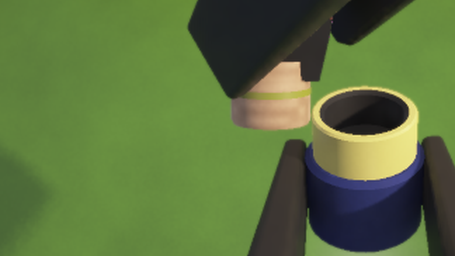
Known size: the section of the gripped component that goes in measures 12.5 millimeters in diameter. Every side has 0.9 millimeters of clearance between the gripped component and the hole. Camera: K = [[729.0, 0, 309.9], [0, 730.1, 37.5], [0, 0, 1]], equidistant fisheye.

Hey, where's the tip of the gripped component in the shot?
(270, 122)

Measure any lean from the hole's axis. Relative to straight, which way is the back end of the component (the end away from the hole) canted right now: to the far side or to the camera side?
Far side

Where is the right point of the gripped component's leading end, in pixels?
(308, 122)

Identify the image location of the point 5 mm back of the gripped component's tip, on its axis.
(270, 90)

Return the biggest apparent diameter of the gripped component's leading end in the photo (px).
75 px

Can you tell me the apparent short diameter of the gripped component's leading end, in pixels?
15 px

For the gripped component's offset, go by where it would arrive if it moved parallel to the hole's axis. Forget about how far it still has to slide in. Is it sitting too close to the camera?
Yes

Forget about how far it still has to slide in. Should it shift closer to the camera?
No

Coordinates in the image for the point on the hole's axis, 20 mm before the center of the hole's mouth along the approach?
(362, 4)

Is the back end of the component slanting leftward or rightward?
It slants rightward.

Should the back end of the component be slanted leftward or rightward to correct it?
It should be slanted leftward.

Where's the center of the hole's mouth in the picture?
(364, 111)

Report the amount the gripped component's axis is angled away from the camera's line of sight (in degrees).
78.8°

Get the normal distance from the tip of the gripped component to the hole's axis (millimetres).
18.8 mm
